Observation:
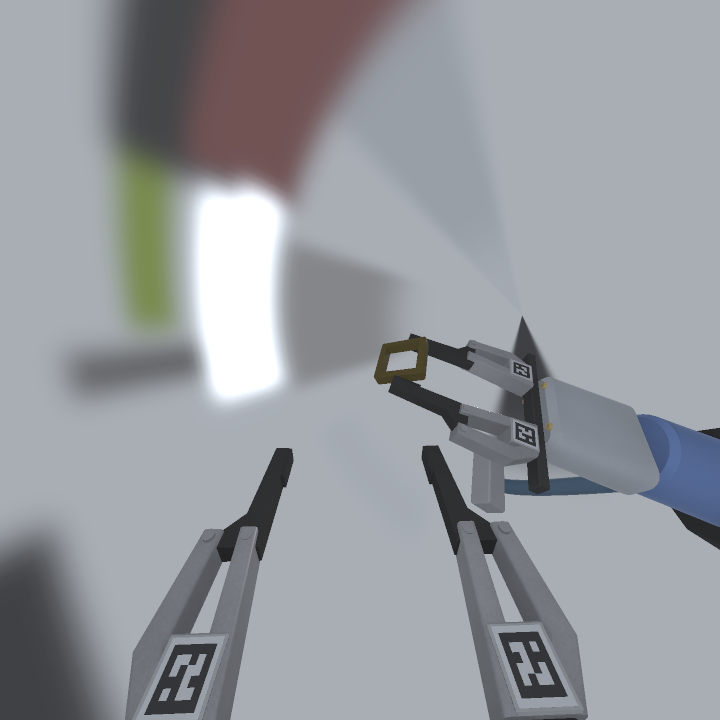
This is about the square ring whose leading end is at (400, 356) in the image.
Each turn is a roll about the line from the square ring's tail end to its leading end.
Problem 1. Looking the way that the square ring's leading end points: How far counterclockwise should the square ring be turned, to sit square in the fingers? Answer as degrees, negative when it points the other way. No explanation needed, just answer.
6
